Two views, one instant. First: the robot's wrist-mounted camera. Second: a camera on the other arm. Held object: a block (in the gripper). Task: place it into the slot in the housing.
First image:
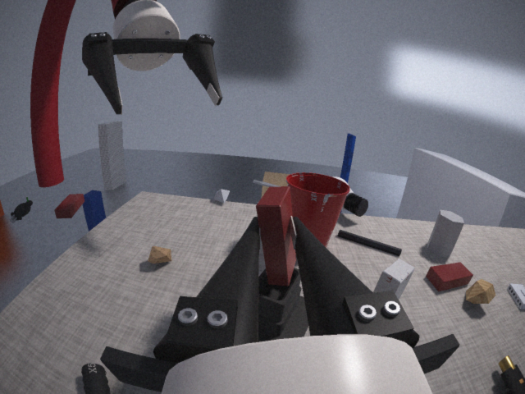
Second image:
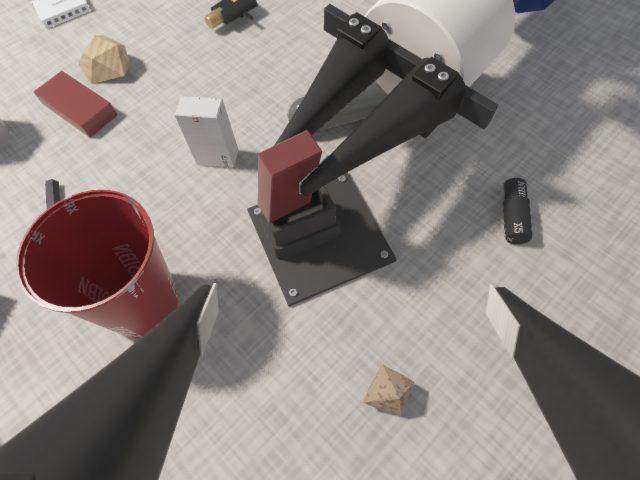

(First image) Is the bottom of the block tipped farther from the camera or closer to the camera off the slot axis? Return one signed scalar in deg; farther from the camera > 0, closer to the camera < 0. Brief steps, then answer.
Bottom at (283, 272)
50 mm back along its center line: (275, 205)
If it were straight, that would be at (294, 204)
The difference has a component of 1.7 px closer to the camera
At about 0.71 px/mm, that's 1.7 / 0.71 = 2.4 mm
Its upper end leans asin(2.4 / 50) = 3° that way, so its bottom points farther from the camera
=> 3
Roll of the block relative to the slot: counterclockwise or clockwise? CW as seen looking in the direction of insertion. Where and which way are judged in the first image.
counterclockwise
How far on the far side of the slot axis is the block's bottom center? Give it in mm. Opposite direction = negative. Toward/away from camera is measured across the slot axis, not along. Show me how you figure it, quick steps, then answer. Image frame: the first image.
The first image: bottom at (283, 272), slot at (277, 280)
The second image: bottom at (284, 203), slot at (296, 202)
Let g be the gap along the axis, d the offset away from the first image's camera, and s the offset to the right in the first image
s ≈ 2.8 mm
In the first image it looks 6.2 mm out along the axis: 0.75 g + 0.67 d - 0.01 s = 6.2
In the second image it looks 0.9 mm out along the axis: 0.54 g - 0.42 d + 0.73 s = 0.9
Solving: g = 2.7 mm, d = 6.2 mm
=> 6.2
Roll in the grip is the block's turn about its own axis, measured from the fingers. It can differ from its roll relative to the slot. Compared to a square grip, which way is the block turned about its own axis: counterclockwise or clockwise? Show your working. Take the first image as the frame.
Across its bottom, its midline runs from (274, 271) to (291, 272)
Square in the fingers, that would run from (274, 273) to (291, 271)
So it's rolled about 17° clockwise
=> clockwise
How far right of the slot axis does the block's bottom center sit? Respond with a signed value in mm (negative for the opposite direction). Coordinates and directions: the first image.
2.8
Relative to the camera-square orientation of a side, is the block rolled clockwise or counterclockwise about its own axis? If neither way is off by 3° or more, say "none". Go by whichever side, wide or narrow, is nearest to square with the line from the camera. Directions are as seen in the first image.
clockwise
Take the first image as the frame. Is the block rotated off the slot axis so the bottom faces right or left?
right
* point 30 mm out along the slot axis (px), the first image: (283, 242)
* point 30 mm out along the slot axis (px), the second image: (290, 171)
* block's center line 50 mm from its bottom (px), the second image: (289, 158)
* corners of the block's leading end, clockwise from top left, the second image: (258, 204), (297, 185), (309, 202), (269, 222)
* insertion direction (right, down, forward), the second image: [0.05, 0.47, 0.88]
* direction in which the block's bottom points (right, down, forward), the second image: [-0.12, 0.34, 0.93]
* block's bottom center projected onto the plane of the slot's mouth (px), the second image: (284, 206)
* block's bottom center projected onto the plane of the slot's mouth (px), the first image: (282, 275)
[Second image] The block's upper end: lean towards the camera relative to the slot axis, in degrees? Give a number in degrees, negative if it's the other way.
9
